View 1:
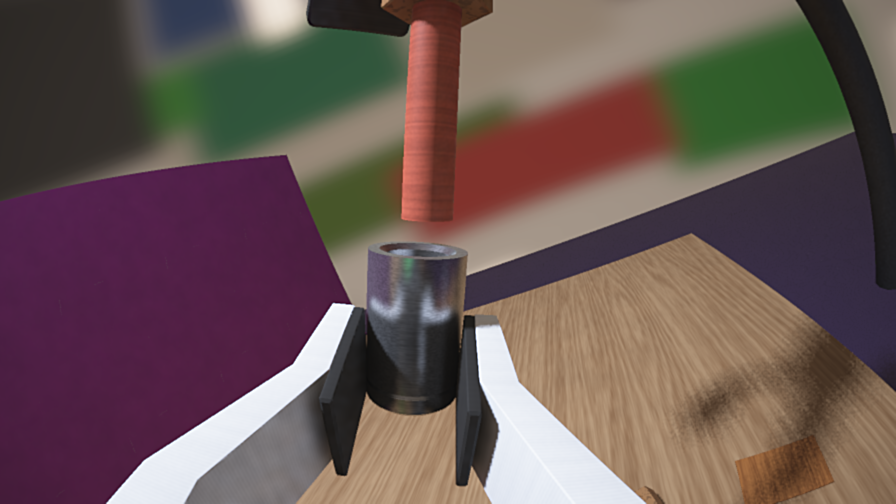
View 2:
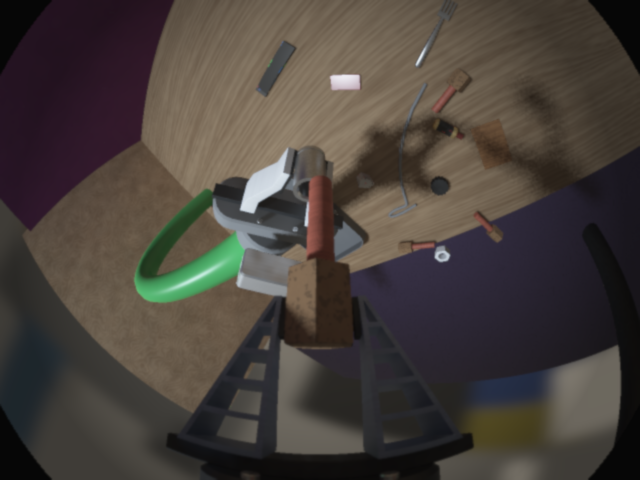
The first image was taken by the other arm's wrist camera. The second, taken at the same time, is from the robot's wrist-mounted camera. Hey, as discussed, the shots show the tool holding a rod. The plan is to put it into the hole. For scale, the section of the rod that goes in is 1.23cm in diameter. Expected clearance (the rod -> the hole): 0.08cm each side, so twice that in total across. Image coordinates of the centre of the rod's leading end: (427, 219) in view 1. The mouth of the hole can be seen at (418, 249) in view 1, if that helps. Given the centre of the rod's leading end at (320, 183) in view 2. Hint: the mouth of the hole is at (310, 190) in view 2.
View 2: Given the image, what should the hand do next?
Move the rod 6.1 mm left and 10.7 mm away from the camera. Then slide it straight in.
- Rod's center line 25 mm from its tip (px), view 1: (431, 114)
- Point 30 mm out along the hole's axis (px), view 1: (427, 105)
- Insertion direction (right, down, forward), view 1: [-0.07, 0.98, 0.17]
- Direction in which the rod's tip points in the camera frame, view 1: [-0.04, 0.98, 0.18]
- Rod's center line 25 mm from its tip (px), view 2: (320, 219)
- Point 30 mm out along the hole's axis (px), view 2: (310, 231)
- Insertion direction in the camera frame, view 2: [-0.02, -0.85, 0.53]
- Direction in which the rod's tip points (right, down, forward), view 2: [0.00, -0.85, 0.53]
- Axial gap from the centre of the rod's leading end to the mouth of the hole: 5.3 mm
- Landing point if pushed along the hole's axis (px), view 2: (320, 177)
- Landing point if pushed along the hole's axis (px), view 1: (425, 241)
